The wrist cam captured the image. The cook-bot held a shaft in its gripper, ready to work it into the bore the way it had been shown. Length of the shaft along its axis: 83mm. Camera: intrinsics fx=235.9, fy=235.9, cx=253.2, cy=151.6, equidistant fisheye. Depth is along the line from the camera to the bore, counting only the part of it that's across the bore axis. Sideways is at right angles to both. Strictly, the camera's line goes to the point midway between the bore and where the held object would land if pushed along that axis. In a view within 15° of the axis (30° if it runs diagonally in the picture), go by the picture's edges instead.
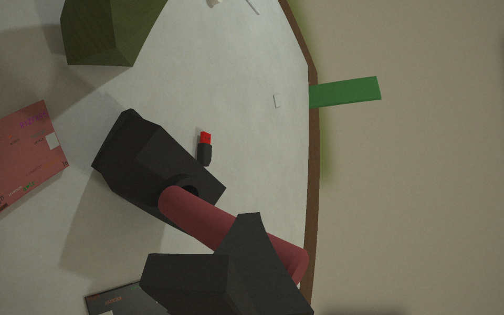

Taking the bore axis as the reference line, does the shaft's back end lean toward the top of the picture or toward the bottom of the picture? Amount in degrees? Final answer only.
4.2° up
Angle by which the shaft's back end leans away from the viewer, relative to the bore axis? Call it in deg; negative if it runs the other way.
1.4
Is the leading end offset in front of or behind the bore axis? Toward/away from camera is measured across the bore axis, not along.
in front
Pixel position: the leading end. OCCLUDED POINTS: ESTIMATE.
(169, 199)
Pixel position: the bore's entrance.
(185, 199)
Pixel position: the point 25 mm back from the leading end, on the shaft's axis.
(196, 217)
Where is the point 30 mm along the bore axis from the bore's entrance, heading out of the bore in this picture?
(217, 222)
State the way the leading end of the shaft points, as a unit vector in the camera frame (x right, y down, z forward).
[-0.78, -0.22, 0.59]
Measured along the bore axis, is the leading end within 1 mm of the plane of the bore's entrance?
yes
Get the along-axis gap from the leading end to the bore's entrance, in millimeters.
0.7
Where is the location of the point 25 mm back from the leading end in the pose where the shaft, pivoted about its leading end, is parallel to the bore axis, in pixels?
(194, 219)
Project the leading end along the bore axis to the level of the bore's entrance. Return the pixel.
(169, 199)
